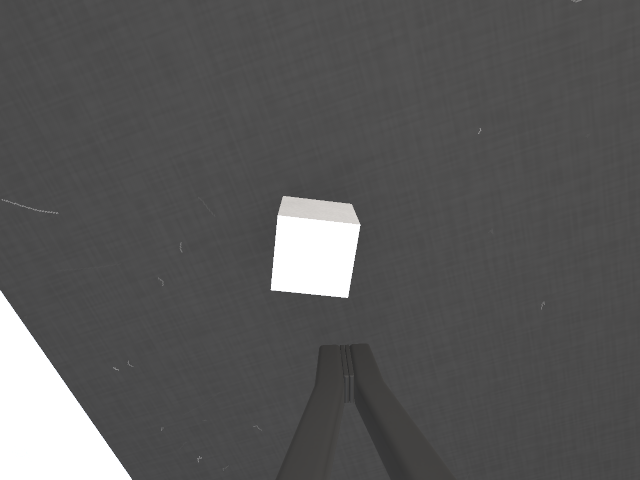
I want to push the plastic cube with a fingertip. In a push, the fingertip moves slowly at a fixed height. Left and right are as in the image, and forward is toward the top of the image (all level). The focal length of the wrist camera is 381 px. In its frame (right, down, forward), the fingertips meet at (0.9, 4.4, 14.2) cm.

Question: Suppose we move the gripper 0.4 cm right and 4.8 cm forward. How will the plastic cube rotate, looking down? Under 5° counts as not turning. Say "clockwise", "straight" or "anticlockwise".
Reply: anticlockwise

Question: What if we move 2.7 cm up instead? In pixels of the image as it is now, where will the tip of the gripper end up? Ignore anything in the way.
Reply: (352, 412)
